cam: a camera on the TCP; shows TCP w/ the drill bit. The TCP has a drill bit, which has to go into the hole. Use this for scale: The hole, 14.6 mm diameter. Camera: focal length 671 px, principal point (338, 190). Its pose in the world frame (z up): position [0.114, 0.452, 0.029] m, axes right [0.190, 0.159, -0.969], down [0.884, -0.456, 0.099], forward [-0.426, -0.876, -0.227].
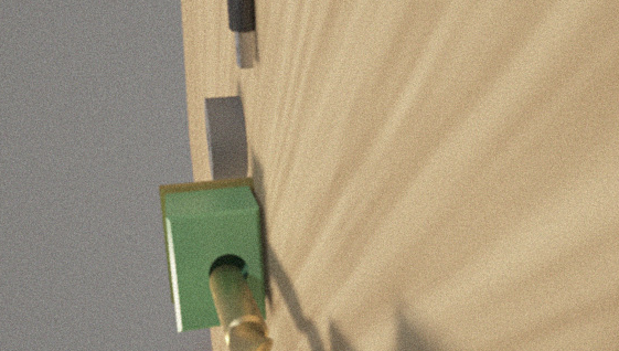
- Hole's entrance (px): (228, 272)

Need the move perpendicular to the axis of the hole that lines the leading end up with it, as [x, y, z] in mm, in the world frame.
[-2.0, 1.8, -1.1]

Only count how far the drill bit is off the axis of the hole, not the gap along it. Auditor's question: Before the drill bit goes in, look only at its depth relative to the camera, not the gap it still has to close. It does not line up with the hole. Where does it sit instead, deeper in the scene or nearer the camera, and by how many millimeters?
Deeper in the scene, 2.5 mm

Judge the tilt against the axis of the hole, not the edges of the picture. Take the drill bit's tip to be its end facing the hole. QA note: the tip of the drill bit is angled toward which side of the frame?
Left
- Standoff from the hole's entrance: 0.5 mm
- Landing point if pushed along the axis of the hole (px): (226, 279)
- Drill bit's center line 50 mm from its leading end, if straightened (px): (241, 341)

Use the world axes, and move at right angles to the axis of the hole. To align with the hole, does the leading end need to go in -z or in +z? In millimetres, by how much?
-z, 1.1 mm
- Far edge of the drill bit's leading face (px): (229, 292)
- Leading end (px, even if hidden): (226, 280)

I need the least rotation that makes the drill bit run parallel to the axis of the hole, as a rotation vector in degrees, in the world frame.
[1, -1, -4]
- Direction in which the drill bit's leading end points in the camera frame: [-0.27, -0.17, 0.95]

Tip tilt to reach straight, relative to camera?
4° toward the camera.
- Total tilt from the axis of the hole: 5 degrees
